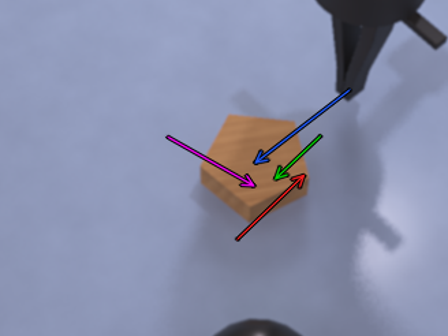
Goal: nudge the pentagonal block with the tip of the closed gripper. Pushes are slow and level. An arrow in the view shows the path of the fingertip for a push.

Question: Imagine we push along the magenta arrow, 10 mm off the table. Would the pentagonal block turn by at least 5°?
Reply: Yes.
